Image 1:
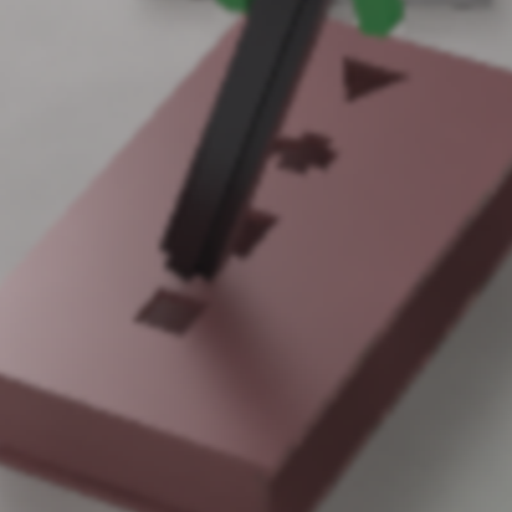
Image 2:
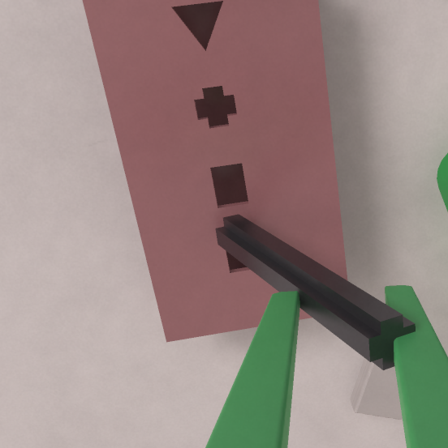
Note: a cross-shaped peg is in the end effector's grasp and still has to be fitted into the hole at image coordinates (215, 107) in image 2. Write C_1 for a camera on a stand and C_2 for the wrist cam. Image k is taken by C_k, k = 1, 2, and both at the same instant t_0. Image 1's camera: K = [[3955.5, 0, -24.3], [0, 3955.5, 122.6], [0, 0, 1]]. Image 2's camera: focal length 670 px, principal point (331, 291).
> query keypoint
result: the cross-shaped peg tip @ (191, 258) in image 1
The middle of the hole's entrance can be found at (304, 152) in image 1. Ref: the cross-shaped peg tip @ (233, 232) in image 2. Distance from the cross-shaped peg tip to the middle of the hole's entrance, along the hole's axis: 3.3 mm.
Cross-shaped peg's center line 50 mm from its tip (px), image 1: (283, 26)
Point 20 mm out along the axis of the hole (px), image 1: (299, 49)
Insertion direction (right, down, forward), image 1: [0.08, 0.79, 0.61]
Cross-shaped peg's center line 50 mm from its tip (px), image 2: (316, 290)
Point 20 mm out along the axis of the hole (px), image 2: (216, 122)
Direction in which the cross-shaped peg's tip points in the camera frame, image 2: [-0.47, -0.31, 0.82]
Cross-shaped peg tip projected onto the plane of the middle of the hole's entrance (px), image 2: (232, 228)
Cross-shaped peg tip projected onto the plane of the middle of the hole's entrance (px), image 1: (192, 275)

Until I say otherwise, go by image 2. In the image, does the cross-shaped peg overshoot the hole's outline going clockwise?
Yes.

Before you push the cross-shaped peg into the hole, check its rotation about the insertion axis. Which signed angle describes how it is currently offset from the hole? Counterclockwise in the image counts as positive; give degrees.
-2°

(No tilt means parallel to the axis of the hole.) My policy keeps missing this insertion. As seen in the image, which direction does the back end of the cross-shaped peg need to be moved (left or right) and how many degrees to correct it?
Left, 19 degrees

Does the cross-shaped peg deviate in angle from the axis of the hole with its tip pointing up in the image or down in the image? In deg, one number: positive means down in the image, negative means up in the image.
4

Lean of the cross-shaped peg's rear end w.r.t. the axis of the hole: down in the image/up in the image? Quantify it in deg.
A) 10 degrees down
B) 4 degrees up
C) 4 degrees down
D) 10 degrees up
B

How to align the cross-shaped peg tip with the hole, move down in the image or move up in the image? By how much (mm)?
Up, 32.8 mm

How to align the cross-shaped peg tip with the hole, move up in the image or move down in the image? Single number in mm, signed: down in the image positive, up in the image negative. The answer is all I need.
-32.8

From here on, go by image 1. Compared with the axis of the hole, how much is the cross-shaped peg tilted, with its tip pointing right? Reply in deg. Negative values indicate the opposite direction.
-17

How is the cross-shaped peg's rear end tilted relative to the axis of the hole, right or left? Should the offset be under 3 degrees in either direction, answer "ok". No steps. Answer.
Right
